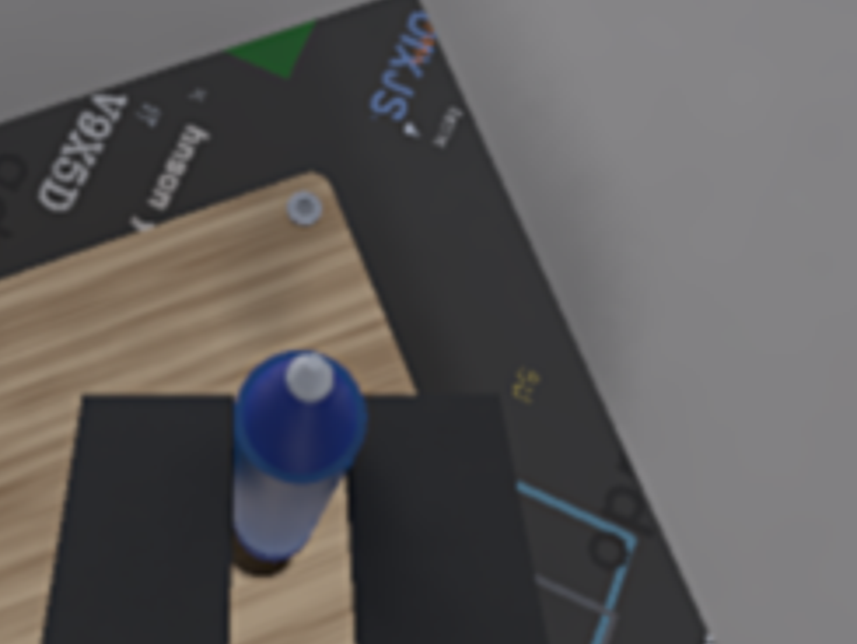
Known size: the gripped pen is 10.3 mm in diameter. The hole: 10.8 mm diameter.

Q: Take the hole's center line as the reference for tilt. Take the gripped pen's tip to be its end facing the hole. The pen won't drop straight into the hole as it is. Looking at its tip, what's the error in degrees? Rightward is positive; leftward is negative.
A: +2.2°

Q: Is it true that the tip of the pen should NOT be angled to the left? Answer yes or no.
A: no

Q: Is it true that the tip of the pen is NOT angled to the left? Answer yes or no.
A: yes
